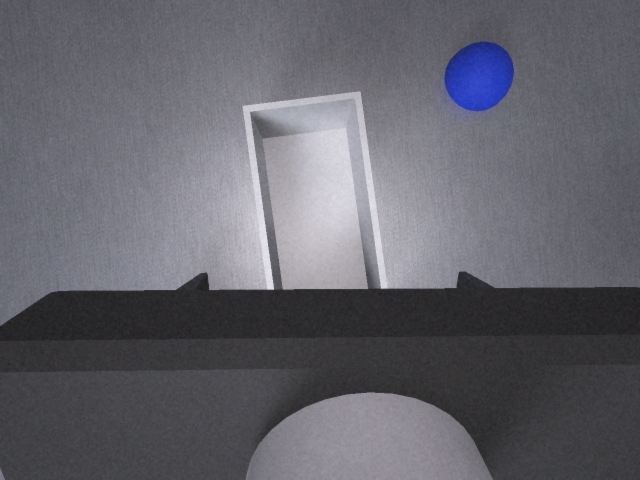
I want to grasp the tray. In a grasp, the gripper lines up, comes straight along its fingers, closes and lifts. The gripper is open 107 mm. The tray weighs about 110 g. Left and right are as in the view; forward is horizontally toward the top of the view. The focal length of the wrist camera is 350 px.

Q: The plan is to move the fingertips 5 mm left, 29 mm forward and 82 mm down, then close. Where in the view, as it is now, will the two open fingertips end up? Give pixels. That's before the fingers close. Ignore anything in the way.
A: [236, 224] and [398, 224]

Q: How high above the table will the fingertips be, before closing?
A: 41 mm

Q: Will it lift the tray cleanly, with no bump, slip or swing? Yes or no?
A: Yes

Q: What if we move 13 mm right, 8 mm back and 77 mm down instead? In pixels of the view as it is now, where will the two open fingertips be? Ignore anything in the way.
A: [263, 280] and [428, 279]

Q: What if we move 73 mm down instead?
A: [242, 268] and [409, 267]

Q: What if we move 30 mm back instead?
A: [208, 351] and [457, 349]
